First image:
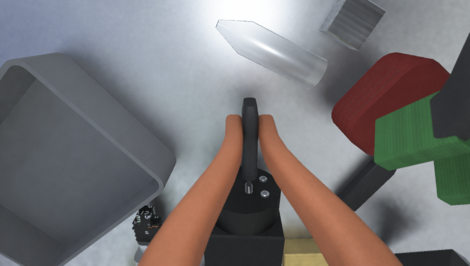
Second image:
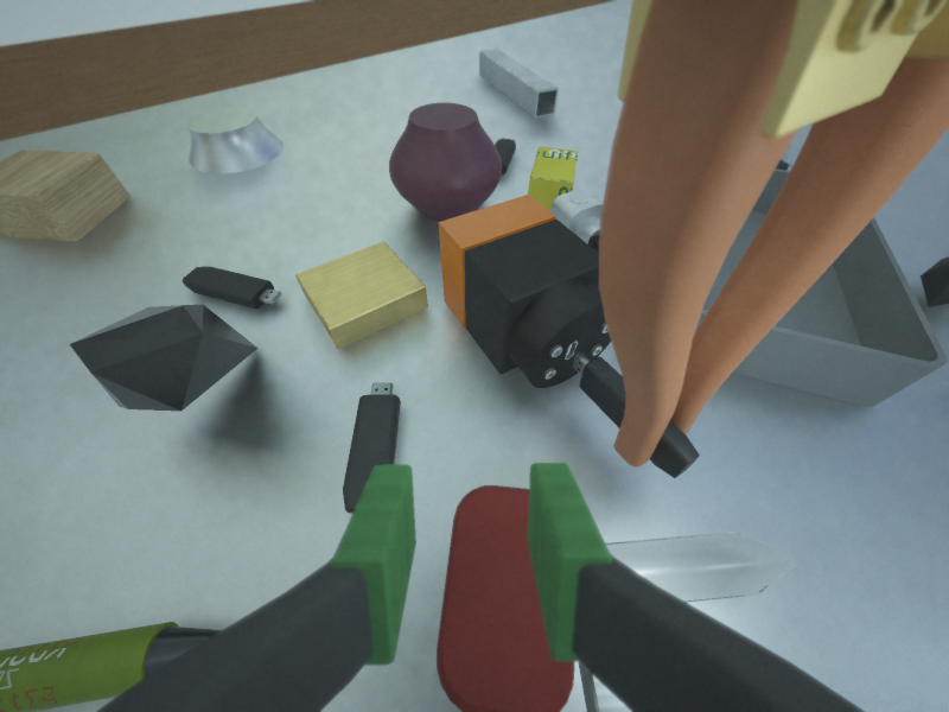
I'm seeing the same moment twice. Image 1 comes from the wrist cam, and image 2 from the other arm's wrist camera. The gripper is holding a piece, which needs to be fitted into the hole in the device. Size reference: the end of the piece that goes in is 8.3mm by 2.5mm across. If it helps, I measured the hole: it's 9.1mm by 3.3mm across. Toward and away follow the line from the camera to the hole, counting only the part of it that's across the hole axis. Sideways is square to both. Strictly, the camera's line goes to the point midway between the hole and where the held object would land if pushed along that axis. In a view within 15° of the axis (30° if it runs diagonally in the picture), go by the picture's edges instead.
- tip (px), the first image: (248, 181)
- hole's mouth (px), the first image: (248, 188)
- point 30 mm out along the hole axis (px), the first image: (250, 140)
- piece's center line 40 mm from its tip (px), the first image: (249, 117)
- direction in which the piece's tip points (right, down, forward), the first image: [0.02, 0.88, 0.48]
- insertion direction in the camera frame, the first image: [0.00, 0.90, 0.43]
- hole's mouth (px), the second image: (571, 350)
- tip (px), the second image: (575, 358)
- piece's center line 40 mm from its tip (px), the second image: (665, 446)
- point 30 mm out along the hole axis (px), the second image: (631, 415)
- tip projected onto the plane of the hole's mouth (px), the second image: (570, 352)
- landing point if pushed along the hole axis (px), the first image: (248, 186)

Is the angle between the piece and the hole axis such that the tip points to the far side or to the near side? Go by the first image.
far side

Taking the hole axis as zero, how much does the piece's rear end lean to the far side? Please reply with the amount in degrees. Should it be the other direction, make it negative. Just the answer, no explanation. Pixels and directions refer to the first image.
-3.5

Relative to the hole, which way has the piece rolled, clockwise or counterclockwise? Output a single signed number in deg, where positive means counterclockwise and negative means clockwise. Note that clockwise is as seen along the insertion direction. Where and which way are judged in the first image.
2.4

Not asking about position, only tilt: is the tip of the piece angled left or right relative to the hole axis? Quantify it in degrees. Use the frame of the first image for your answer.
right, 0.8°

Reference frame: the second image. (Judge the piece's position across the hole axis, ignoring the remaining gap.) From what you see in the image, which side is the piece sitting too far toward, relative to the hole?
The left

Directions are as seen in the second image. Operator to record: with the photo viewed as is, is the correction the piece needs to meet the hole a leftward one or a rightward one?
Rightward
